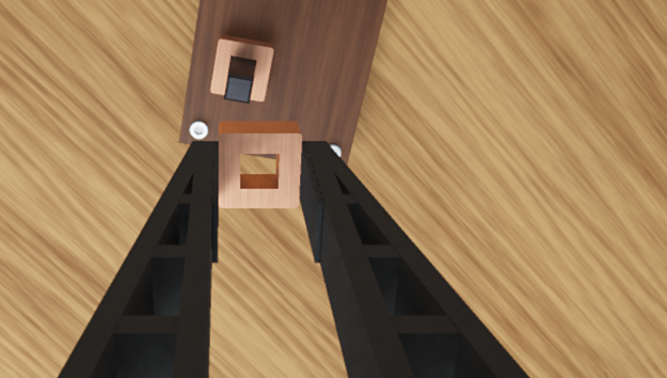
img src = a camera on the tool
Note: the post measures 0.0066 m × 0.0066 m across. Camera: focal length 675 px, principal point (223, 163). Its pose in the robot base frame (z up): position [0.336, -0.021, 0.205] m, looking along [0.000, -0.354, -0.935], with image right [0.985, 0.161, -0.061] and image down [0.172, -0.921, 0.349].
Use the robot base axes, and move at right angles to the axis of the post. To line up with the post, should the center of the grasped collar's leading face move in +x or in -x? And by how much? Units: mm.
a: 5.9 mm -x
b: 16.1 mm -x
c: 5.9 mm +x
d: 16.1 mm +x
a
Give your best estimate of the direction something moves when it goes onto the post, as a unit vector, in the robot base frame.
[0.00, 0.00, -1.00]
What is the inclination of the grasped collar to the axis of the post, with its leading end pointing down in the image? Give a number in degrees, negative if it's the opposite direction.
-2
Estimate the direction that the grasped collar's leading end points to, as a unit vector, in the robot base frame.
[-0.07, 0.03, -1.00]
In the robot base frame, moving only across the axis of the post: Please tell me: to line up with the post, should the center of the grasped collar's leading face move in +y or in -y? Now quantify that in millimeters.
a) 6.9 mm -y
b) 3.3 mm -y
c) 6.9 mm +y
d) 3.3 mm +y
d
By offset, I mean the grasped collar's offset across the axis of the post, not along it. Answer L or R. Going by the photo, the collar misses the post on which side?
R
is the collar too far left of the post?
no
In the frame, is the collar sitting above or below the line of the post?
Below
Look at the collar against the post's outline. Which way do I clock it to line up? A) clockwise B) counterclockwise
A
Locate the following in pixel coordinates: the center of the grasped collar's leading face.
(257, 157)
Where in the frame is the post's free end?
(238, 89)
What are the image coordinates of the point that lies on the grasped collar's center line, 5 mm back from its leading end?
(258, 167)
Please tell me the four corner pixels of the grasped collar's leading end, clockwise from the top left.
(218, 120), (298, 120), (294, 192), (219, 192)
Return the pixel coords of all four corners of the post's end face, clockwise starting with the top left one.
(229, 77), (251, 81), (247, 101), (226, 98)
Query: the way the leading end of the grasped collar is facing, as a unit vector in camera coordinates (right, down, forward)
[0.00, -0.39, 0.92]
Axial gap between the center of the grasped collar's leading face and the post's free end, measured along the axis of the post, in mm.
Can't tell exactly when looking along the axis: probably 22 to 40 mm. A side view would settle it.
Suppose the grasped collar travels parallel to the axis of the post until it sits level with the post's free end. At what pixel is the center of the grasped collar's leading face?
(259, 106)
